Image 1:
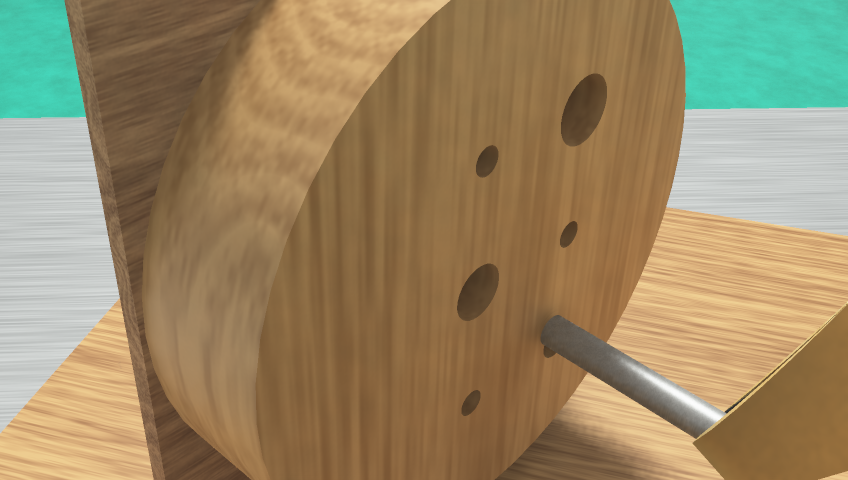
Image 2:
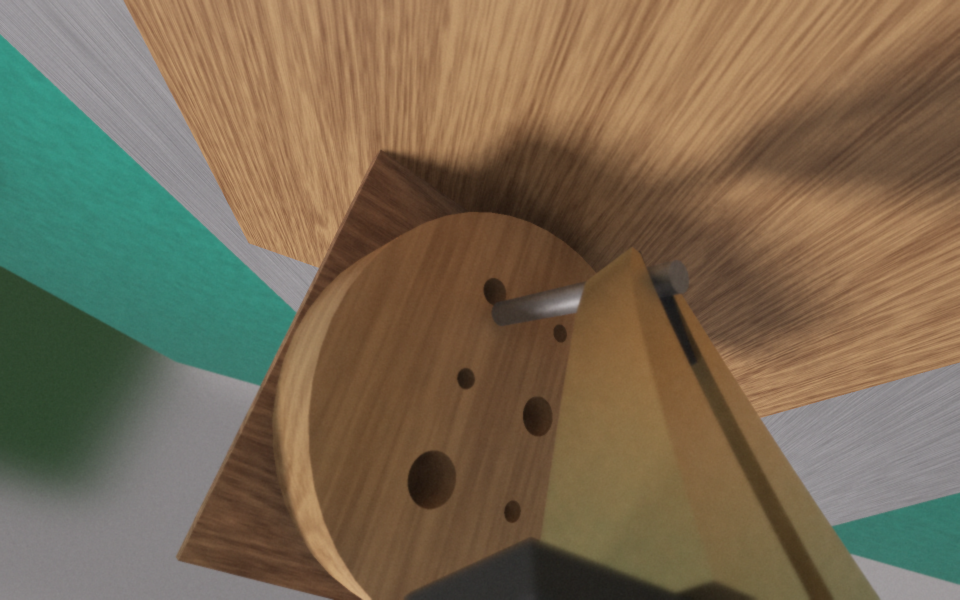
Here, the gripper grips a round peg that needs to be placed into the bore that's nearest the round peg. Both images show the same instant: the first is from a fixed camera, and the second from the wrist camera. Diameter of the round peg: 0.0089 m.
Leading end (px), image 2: (501, 313)
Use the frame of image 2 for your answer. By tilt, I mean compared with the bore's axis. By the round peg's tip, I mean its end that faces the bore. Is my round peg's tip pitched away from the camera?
No.
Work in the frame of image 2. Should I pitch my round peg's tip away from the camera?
Yes.
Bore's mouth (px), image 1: (555, 340)
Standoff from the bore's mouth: 1.3 mm
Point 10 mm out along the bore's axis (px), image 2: (512, 286)
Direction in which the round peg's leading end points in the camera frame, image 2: [-0.60, 0.15, 0.78]
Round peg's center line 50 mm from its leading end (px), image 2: (609, 291)
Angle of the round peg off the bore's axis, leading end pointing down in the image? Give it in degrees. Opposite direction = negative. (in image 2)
-2
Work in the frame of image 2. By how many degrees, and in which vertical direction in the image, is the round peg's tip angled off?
2° up
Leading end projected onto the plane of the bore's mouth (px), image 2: (498, 314)
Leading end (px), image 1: (551, 330)
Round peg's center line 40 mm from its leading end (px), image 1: (680, 407)
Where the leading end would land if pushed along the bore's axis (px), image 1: (547, 327)
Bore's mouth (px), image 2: (495, 291)
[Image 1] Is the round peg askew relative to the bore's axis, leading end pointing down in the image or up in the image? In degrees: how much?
Up, 1°
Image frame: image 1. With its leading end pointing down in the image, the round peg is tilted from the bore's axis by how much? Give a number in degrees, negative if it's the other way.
-1
